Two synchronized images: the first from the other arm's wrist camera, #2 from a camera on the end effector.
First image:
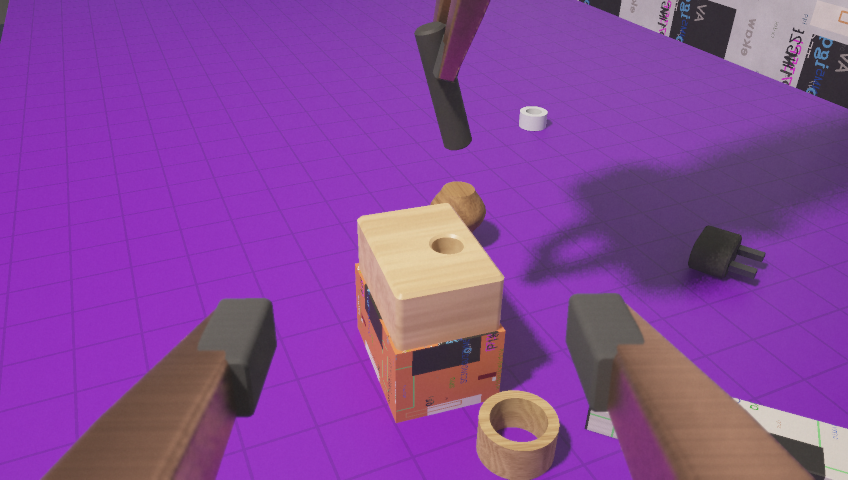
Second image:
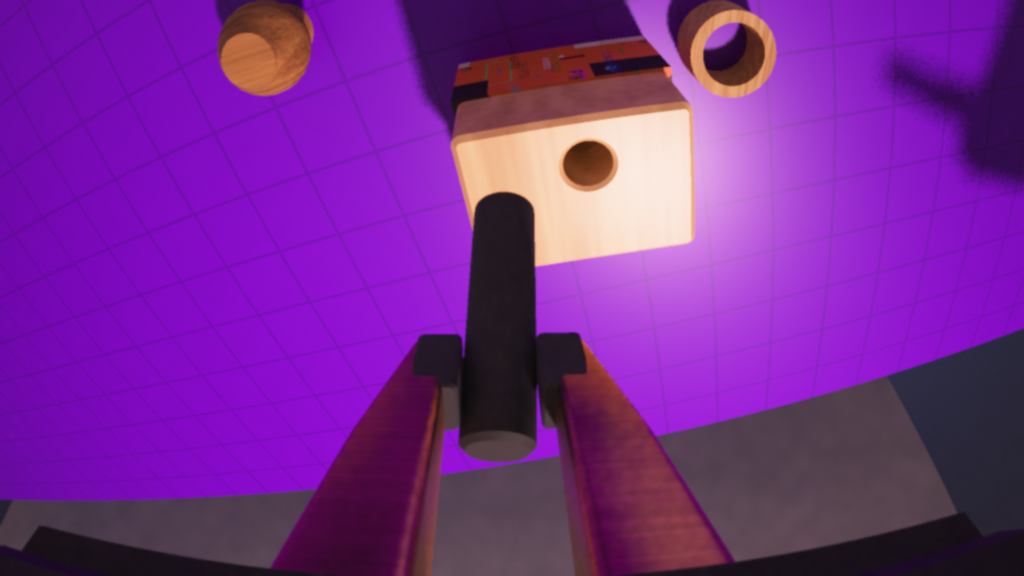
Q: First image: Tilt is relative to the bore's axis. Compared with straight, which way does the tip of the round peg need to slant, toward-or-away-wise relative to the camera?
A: Toward the camera
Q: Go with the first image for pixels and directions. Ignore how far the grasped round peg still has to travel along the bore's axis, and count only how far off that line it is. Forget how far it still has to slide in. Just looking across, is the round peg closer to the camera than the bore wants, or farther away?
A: farther away
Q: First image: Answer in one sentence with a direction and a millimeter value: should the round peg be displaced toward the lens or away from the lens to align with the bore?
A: It should be displaced 26 mm toward the lens.
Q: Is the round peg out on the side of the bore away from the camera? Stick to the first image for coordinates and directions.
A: Yes
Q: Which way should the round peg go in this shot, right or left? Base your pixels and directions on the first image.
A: It should go left.
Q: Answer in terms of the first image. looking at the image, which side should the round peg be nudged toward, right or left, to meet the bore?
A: left
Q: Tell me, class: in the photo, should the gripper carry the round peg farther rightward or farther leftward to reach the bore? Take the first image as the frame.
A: It should carry it farther leftward.
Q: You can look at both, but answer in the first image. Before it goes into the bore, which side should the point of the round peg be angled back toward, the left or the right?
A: It should be angled back toward the left.
